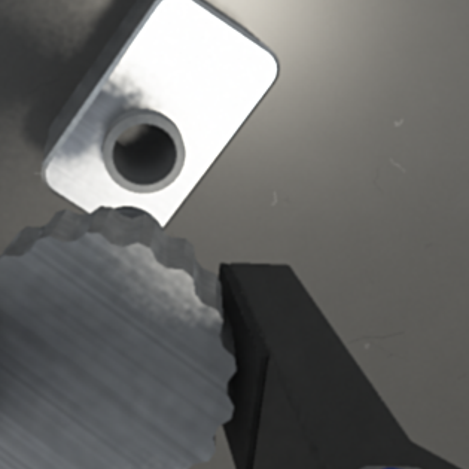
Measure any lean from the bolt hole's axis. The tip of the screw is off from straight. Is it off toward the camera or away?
away
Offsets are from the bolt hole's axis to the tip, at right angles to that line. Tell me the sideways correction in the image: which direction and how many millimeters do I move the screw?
Right, 6.8 mm
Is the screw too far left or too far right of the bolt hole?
left
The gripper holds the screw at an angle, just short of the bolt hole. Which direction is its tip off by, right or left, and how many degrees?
Right, 6 degrees
